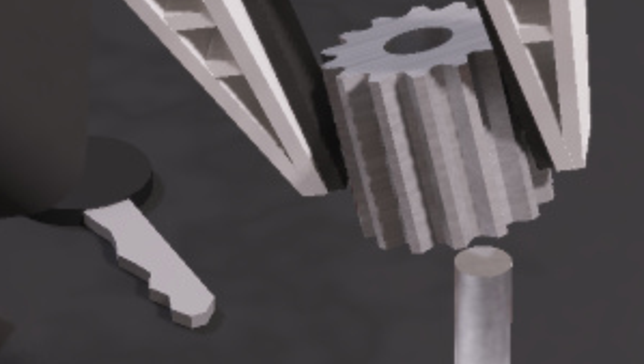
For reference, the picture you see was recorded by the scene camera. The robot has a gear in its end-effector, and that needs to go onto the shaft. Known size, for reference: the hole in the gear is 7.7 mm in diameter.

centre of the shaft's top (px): [483, 261]
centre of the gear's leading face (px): [458, 207]
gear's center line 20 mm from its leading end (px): [418, 42]
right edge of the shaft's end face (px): [512, 261]
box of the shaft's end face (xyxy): [454, 246, 512, 277]
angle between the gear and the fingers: 20°
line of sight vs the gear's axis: 67°
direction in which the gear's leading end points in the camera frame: [0.17, 0.88, 0.44]
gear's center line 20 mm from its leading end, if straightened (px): [459, 48]
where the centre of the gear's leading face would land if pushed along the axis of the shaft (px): [458, 280]
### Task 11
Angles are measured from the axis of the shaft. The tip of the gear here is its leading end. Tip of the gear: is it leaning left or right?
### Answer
Right.
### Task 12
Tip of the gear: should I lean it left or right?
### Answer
Left.
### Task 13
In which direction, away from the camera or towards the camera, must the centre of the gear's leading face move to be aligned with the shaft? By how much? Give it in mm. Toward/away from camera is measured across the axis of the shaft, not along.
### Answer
away, 3.9 mm
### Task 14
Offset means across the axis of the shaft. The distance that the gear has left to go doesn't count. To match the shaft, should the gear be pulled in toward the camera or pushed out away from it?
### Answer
Pushed out
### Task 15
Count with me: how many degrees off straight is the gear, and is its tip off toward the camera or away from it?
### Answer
8 degrees, toward the camera.
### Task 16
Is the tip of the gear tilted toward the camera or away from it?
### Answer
toward
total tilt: 15°
